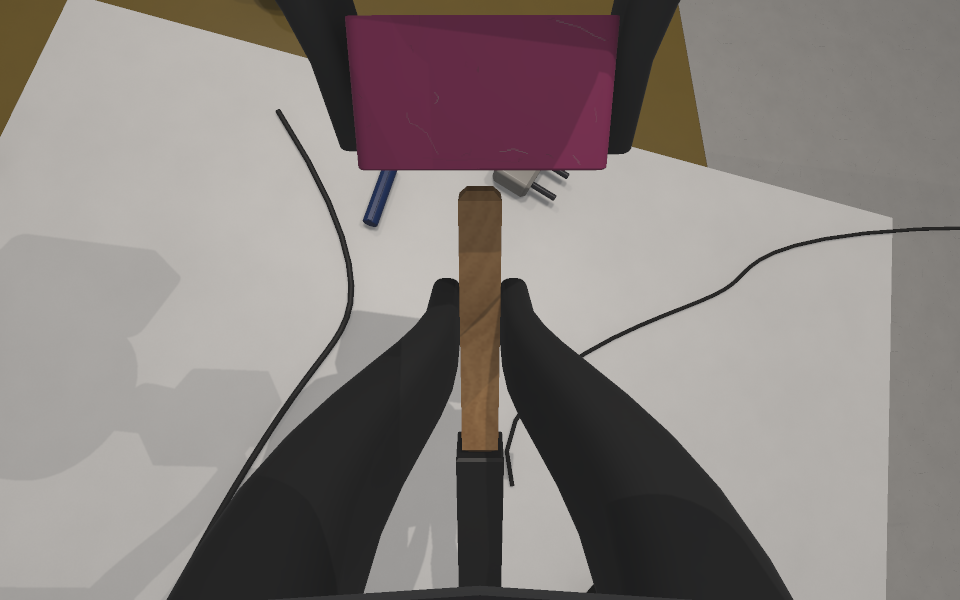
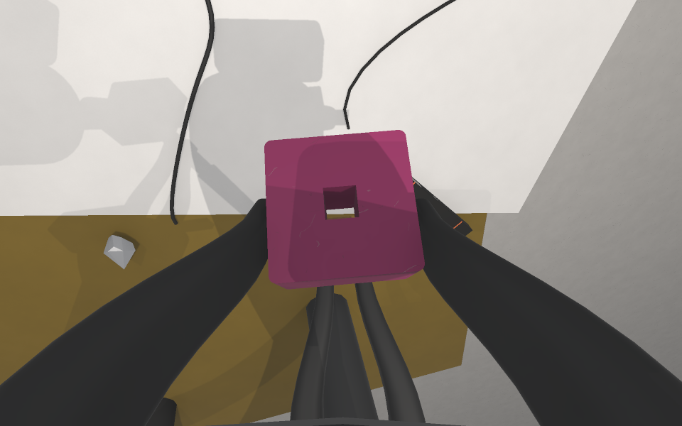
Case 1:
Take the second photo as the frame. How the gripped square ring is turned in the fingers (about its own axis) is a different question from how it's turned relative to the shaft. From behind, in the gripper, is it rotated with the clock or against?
against

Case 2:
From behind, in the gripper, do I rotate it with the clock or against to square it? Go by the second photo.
with
